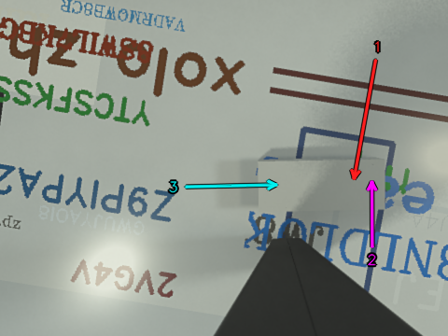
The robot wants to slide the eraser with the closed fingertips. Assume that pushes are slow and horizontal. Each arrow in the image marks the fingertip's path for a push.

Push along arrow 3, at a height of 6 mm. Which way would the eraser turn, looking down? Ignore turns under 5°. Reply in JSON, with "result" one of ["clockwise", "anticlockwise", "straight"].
{"result": "straight"}
